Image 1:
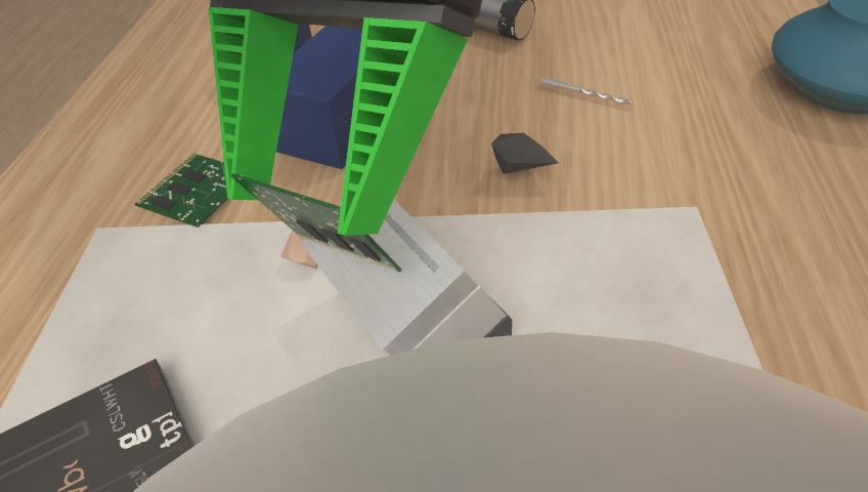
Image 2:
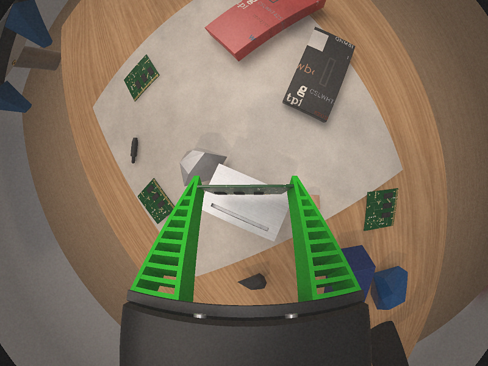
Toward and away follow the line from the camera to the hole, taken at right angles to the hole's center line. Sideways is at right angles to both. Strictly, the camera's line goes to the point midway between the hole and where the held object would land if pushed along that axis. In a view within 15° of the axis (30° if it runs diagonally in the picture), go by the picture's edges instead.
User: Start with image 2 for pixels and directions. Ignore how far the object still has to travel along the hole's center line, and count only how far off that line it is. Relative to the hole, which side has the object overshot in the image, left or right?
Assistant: Right
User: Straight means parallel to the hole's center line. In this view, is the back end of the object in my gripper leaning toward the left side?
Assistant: Yes
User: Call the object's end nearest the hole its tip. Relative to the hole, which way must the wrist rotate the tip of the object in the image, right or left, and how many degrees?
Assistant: Left, 3.1 degrees
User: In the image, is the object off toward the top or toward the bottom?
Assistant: Top
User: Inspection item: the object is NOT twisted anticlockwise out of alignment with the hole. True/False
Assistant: False
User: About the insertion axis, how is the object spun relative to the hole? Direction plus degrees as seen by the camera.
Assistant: CCW 23.8°
